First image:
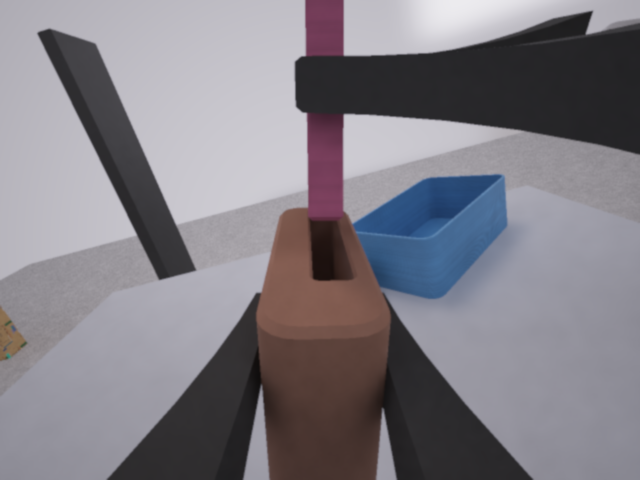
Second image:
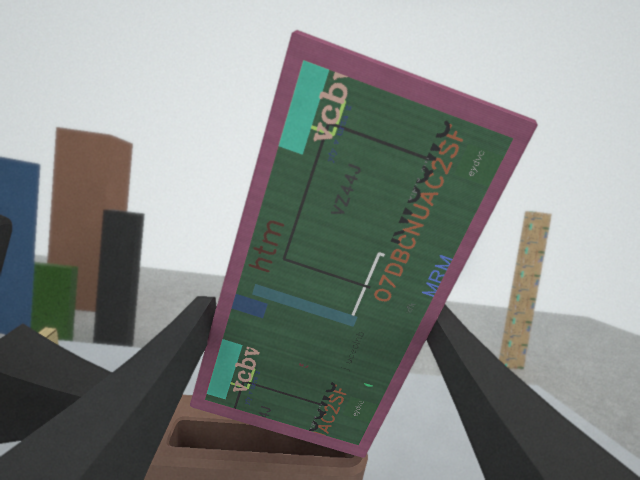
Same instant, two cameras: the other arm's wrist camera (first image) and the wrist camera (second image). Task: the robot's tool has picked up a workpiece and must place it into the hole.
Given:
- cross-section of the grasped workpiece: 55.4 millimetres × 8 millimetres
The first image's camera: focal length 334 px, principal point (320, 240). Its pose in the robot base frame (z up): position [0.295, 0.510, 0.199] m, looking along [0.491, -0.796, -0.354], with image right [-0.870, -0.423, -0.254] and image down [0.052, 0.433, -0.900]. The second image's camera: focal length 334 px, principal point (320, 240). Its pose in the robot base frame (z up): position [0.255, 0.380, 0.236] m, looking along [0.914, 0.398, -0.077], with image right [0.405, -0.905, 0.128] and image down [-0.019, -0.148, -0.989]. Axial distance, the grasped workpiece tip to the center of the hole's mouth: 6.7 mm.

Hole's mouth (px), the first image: (326, 235)
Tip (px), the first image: (328, 209)
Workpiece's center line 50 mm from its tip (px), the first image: (327, 30)
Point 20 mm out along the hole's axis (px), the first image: (326, 168)
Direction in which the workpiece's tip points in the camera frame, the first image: [0.01, 0.98, 0.18]
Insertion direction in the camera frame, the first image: [0.00, 0.93, 0.36]
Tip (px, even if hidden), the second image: (280, 423)
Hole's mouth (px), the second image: (264, 436)
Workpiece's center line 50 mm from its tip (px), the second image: (334, 286)
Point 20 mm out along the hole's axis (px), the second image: (270, 387)
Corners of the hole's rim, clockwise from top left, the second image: (178, 417), (350, 430), (354, 456), (166, 444)
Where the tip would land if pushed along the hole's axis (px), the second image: (277, 439)
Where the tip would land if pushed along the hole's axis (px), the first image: (327, 230)
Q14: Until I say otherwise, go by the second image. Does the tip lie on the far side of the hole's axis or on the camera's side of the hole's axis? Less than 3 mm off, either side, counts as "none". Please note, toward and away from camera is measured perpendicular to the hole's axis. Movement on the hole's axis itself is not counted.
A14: none
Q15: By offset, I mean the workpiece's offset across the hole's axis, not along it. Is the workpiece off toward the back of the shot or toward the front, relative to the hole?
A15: Toward the front
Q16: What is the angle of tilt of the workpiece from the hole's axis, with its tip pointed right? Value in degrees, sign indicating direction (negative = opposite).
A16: -11
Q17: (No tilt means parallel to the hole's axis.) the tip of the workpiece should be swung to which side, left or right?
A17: right
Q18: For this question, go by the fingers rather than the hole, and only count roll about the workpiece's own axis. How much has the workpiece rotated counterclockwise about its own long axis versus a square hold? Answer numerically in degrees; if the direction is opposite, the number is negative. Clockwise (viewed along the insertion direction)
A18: -2
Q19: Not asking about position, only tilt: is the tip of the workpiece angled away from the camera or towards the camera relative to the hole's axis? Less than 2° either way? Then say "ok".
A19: ok
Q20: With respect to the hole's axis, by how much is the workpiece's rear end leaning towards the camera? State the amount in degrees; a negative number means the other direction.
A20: 0
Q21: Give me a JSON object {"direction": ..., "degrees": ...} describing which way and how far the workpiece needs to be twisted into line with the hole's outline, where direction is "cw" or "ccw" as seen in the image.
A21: {"direction": "ccw", "degrees": 5}
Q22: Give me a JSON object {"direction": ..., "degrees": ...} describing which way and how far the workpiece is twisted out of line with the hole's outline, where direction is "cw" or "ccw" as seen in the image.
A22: {"direction": "cw", "degrees": 5}
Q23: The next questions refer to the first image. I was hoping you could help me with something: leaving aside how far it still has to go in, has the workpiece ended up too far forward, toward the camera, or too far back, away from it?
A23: back
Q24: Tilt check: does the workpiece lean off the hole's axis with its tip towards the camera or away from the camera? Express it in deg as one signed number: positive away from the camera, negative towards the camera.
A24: -11
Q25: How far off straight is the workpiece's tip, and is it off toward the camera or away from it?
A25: 11°, toward the camera
